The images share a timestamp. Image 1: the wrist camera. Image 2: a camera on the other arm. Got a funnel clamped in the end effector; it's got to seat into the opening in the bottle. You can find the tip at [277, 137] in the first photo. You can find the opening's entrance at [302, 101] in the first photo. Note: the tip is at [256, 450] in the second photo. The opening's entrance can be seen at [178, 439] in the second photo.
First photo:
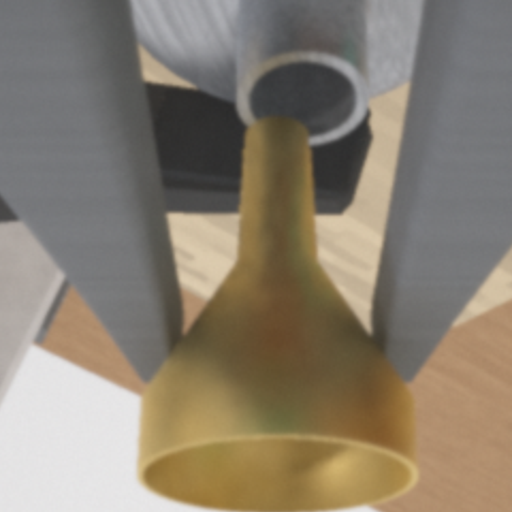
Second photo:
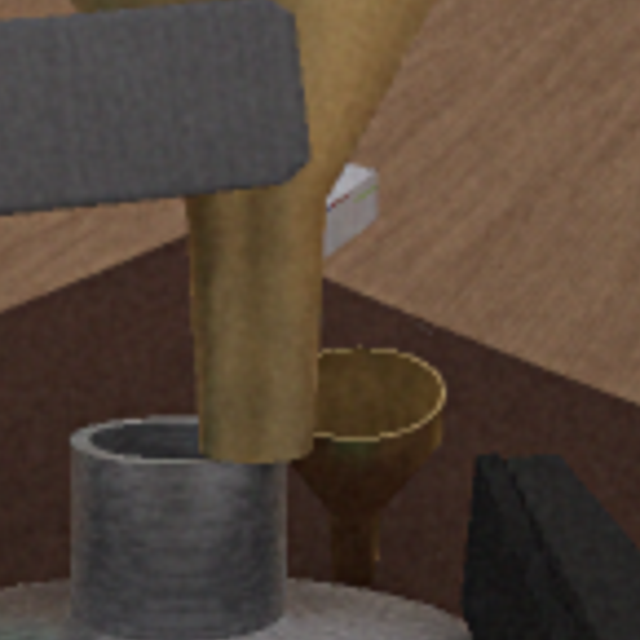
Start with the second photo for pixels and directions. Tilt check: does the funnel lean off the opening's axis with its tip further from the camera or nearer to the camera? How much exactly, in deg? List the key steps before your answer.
If it were straight, the funnel would be seen about 76° from end-on
It's seen about 76° from end-on
Its tail end leans 76 - 76 = 0°
=> 0°
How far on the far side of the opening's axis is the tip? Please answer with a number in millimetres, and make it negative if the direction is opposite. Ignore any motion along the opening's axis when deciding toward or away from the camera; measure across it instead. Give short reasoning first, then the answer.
The second photo: tip at [256, 450], opening at [178, 439]
The first photo: tip at [277, 137], opening at [302, 101]
Let g be the gap along the axis, d the offset away from the second photo's camera, and s the offset to the right in the second photo
s ≈ 6.7 mm
In the second photo it looks -1.1 mm out along the axis: 0.97 g + 0.23 d - 0.01 s = -1.1
In the first photo it looks -3.9 mm across the axis (right is positive): 0.99 d + 0.16 s = -3.9
Solving: g = 0.1 mm, d = -5.0 mm
=> -5.0
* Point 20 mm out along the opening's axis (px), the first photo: [304, 222]
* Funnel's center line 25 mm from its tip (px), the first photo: [277, 283]
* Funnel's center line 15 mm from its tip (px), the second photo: [256, 282]
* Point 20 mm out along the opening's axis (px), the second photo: [178, 223]
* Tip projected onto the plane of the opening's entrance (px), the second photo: [256, 451]
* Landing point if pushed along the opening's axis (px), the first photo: [277, 136]
